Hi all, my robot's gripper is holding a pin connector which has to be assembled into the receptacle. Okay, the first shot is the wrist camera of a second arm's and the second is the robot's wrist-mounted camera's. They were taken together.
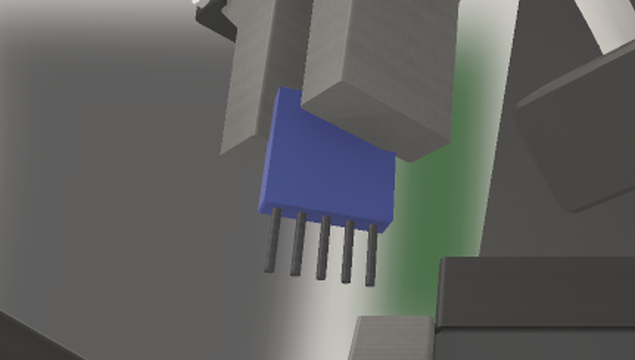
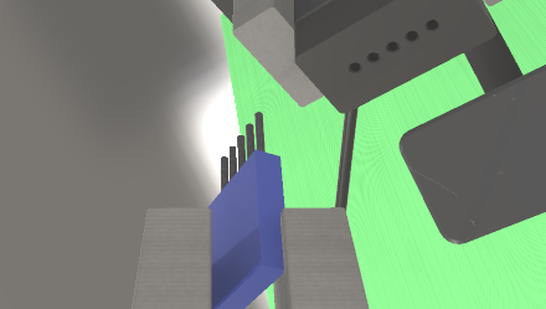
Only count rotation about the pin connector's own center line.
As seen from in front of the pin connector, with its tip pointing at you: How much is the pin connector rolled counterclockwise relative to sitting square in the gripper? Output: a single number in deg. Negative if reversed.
+24
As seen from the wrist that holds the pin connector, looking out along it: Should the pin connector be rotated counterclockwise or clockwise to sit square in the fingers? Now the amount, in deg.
counterclockwise, 24 degrees
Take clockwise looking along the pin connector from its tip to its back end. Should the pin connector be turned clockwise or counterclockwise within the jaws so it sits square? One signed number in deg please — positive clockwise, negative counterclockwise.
+24
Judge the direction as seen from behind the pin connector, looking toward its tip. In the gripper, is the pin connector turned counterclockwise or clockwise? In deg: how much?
clockwise, 24 degrees
